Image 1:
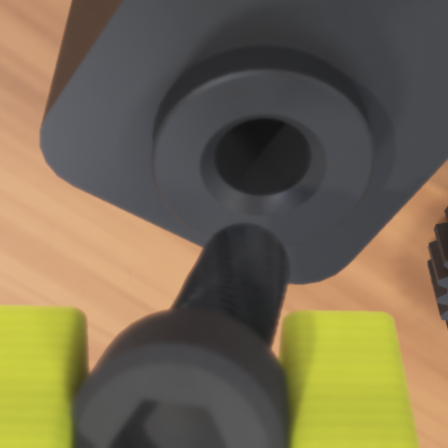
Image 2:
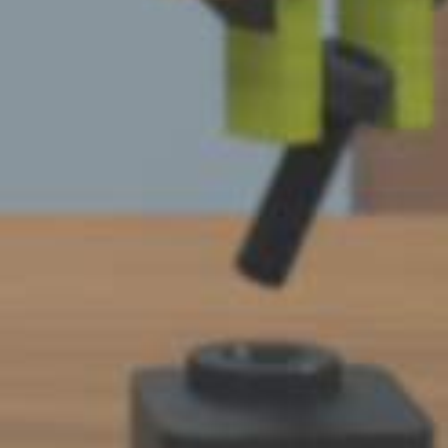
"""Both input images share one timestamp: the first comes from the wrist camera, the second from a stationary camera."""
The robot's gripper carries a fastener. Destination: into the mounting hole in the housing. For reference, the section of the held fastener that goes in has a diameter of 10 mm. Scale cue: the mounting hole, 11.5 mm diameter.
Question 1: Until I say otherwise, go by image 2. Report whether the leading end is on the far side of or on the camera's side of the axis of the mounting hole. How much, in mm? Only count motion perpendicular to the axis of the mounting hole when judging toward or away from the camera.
far side, 4.5 mm
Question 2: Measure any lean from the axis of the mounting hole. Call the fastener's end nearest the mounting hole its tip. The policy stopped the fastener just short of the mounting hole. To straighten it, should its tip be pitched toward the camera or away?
Its tip should be pitched toward the camera.
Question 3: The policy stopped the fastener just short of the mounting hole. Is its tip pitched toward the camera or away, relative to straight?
Its tip is pitched away from the camera.
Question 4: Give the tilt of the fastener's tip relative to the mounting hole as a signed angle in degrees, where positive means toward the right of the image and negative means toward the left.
-23°
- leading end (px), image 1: [245, 265]
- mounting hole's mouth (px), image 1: [263, 166]
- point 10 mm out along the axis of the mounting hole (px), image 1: [267, 222]
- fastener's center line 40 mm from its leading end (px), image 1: [177, 442]
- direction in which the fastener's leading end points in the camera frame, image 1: [0.11, -0.14, 0.98]
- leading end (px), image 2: [258, 274]
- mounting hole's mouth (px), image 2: [263, 354]
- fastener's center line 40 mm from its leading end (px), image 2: [351, 68]
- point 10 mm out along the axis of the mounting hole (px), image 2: [263, 294]
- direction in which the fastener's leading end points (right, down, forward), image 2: [-0.36, 0.89, 0.28]
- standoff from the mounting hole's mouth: 12.5 mm
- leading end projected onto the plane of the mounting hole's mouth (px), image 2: [258, 348]
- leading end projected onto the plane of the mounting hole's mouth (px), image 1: [242, 193]
